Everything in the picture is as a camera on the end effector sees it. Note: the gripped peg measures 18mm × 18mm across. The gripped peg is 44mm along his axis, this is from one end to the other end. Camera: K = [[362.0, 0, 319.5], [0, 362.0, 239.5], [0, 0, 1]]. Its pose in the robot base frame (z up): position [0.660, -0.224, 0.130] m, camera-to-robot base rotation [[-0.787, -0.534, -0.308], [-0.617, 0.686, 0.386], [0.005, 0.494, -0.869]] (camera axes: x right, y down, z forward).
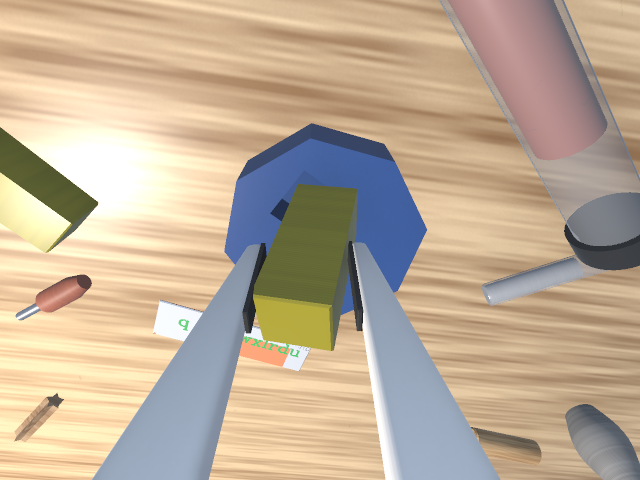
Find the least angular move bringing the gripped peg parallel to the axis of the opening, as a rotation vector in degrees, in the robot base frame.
[18, -1, 0]
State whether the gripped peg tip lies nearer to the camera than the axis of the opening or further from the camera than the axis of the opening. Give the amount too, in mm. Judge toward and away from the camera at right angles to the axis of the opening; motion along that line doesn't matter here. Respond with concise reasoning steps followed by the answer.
Tip at [328, 209], opening at [310, 209]
Gap along the axis ≈ 4.8 mm
Pushed straight in, it lands at [328, 202]
Its miss has a component of 6.1 px nearer to the camera
Scale that way ≈ 2.8 px/mm
Offset = 6.1 / 2.8 = 2.2 mm
=> 2.2 mm nearer
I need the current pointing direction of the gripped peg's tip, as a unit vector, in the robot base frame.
[-0.02, -0.31, -0.95]
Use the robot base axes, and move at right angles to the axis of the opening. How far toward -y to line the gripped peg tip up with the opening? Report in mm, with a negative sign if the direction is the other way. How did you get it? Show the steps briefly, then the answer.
Move to the right ≈ -6.0 mm, along [-0.78, -0.62, 0.00]
Move further from the camera ≈ 2.2 mm, along [-0.62, 0.78, 0.00]
y: -6.0 × -0.62 + 2.2 × 0.78 = 5.4 mm
=> -5.4
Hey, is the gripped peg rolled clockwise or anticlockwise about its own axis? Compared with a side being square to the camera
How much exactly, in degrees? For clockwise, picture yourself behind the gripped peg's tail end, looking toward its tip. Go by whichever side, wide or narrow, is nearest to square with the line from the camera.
15° anticlockwise
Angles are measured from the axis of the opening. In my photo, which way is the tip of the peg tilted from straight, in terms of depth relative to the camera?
Toward the camera
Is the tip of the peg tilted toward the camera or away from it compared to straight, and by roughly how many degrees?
Toward the camera, 14°
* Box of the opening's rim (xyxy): [269, 169, 350, 243]
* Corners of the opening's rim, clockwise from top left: [304, 169], [350, 204], [315, 243], [269, 213]
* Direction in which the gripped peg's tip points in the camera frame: [0.20, -0.67, 0.71]
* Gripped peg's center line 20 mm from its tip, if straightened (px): [330, 240]
